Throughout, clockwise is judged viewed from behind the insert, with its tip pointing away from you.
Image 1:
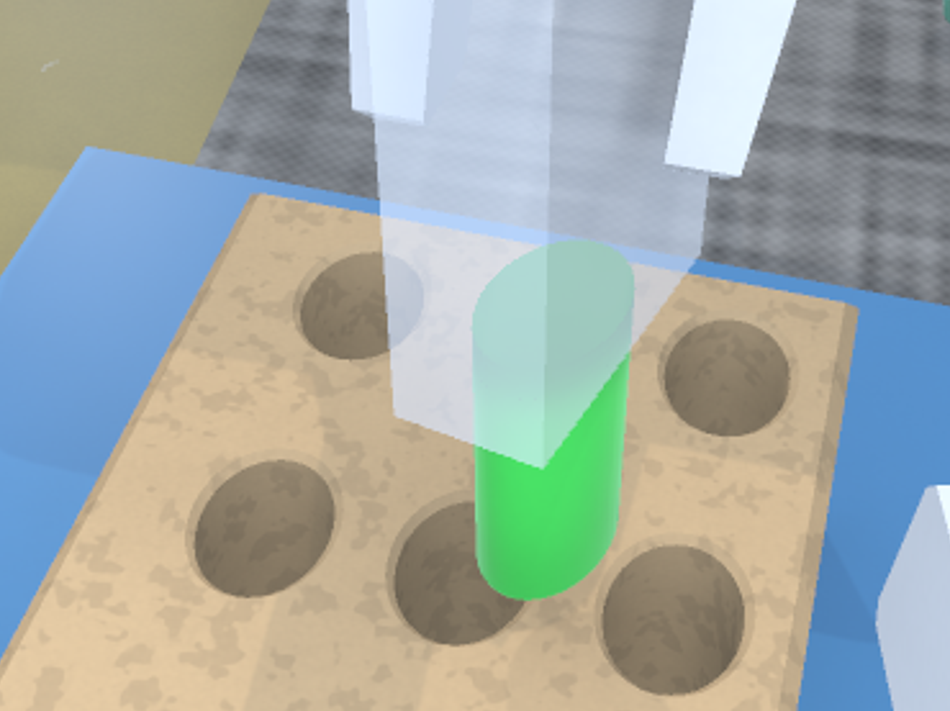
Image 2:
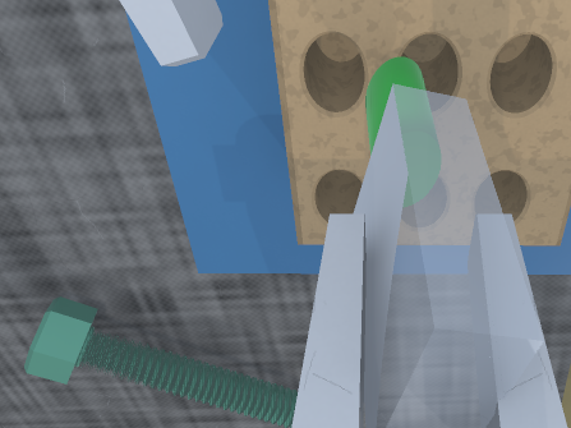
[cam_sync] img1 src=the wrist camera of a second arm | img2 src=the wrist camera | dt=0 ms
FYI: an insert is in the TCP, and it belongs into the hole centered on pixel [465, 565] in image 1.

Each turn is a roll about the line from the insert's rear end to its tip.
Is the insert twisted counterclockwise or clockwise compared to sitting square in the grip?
clockwise
